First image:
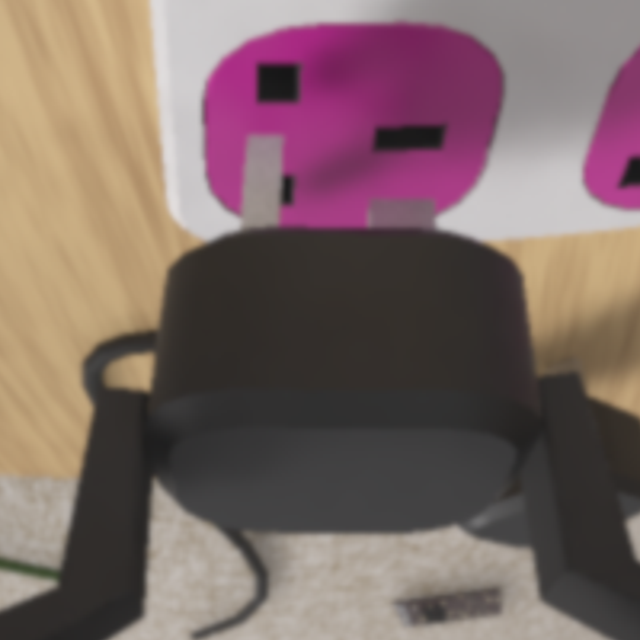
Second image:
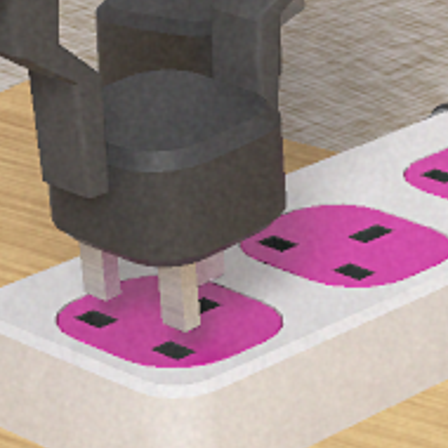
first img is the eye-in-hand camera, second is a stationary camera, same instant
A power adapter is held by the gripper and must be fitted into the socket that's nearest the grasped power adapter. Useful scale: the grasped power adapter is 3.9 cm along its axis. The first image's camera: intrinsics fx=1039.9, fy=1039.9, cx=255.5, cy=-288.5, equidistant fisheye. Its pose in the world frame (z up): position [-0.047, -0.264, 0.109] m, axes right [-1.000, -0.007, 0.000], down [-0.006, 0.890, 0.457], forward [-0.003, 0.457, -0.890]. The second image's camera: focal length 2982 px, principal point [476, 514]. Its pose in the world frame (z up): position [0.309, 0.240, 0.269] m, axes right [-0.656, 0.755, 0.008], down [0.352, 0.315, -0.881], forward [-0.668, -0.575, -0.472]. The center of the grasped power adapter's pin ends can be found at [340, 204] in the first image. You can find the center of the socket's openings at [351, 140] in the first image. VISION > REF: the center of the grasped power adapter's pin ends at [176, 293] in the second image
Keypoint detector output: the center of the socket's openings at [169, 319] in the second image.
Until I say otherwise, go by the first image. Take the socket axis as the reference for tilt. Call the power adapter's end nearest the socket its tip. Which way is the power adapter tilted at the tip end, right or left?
Right
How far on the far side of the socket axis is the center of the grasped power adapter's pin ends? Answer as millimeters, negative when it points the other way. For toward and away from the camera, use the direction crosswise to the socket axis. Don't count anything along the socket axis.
3.9
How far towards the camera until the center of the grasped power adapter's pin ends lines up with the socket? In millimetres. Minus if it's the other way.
3.9
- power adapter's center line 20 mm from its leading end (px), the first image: [340, 341]
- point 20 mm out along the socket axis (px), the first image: [362, 269]
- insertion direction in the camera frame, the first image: [0.00, -0.46, 0.89]
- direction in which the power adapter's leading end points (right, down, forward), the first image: [0.05, -0.46, 0.89]
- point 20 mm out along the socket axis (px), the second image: [165, 226]
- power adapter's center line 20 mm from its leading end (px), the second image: [168, 200]
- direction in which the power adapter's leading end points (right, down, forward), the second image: [0.03, 0.86, 0.51]
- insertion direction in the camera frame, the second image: [-0.01, 0.88, 0.47]
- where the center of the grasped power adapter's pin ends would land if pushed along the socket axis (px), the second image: [178, 327]
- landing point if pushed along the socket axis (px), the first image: [337, 159]
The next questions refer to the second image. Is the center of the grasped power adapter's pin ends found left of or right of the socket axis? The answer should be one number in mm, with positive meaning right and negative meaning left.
1.7
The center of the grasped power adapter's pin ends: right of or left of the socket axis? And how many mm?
1.7 mm right
